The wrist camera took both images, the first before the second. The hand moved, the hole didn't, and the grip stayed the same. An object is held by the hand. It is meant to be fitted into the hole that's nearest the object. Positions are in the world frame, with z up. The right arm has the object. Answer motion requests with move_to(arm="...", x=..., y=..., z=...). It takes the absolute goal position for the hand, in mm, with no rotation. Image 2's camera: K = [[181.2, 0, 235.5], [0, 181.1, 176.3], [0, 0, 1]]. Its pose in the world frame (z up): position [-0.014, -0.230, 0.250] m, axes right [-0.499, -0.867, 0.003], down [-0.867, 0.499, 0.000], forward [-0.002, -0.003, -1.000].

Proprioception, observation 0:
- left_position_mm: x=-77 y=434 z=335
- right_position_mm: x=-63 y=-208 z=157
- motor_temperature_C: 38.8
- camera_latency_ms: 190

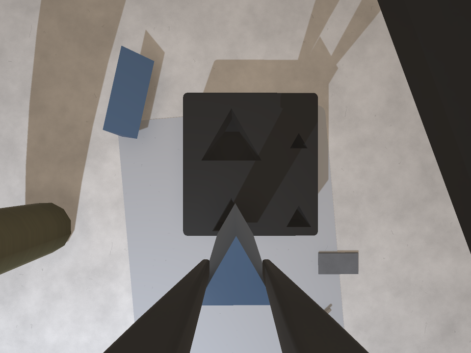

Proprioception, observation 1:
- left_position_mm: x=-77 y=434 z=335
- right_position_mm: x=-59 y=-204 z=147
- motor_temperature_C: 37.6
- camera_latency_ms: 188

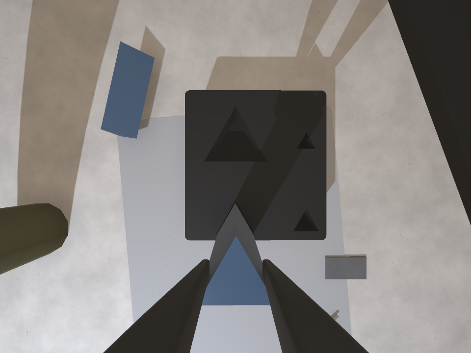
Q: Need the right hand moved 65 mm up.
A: move_to(arm="right", x=-59, y=-204, z=212)
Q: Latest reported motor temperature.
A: 37.6 C
